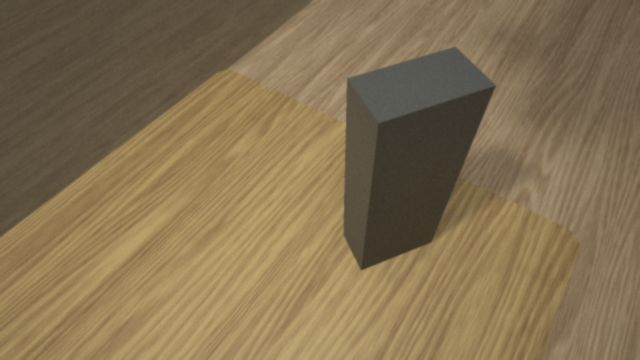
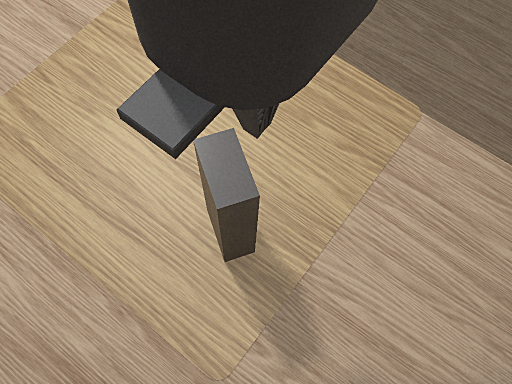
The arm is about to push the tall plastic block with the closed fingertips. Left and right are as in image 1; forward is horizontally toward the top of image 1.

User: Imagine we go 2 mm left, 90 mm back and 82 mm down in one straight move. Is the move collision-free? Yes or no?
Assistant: Yes
